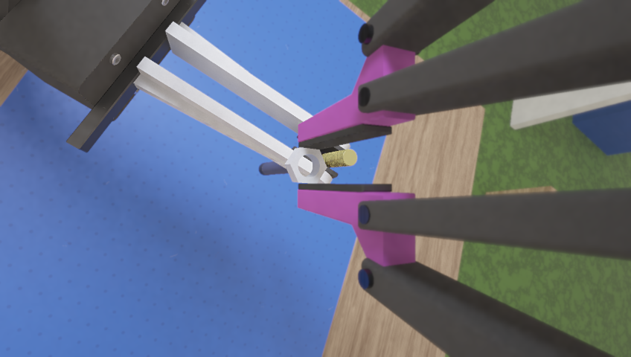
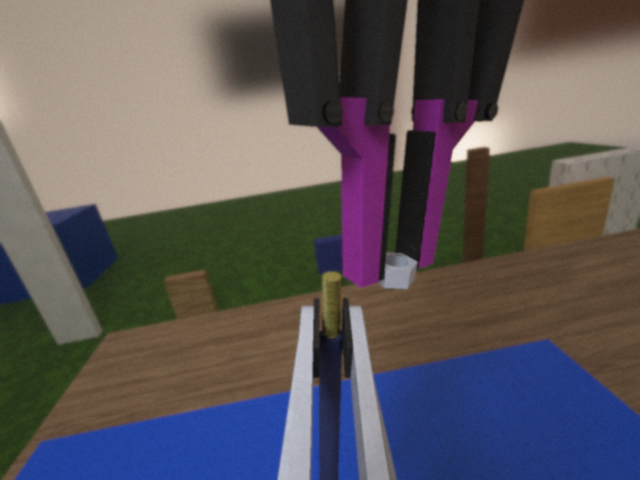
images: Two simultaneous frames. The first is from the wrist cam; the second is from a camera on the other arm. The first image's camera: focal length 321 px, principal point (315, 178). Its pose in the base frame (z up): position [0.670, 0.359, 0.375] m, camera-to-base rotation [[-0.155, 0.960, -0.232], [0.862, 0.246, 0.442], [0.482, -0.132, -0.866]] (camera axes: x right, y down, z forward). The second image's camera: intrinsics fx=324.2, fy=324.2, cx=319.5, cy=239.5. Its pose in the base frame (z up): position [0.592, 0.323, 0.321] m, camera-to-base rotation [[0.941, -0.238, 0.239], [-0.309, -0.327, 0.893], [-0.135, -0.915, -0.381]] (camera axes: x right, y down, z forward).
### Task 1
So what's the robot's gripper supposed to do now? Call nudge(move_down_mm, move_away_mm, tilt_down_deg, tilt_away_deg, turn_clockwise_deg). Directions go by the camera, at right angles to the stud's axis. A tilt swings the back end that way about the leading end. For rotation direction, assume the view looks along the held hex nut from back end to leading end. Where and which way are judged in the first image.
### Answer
nudge(-0.9, 28.5, -2, 2, 0)
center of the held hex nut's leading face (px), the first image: (302, 166)
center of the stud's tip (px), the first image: (350, 157)
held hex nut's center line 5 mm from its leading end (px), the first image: (307, 165)
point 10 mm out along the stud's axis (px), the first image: (362, 155)
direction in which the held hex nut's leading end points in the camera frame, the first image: [-0.40, -0.03, 0.91]
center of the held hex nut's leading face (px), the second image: (391, 279)
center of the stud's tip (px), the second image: (331, 275)
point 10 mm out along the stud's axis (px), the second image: (332, 253)
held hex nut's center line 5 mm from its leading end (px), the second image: (393, 265)
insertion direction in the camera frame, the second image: [0.00, 0.93, 0.38]
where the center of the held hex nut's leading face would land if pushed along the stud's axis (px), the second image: (389, 305)
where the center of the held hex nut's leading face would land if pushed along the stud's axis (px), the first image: (292, 167)

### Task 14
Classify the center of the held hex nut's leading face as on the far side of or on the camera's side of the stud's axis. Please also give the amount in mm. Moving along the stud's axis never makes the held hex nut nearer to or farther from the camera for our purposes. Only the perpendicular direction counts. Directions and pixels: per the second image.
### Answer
camera's side, 18.4 mm
